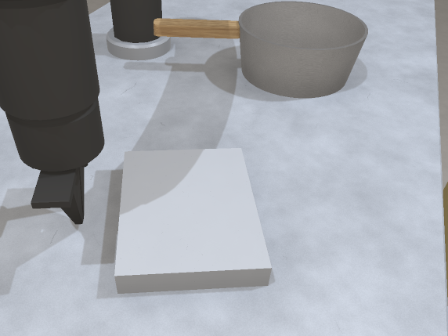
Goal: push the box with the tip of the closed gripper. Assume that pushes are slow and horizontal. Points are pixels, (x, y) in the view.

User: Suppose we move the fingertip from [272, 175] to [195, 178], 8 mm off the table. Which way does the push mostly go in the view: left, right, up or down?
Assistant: left

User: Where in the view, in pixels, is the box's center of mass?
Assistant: [188, 210]

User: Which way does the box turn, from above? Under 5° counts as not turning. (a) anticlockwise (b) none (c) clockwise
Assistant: a
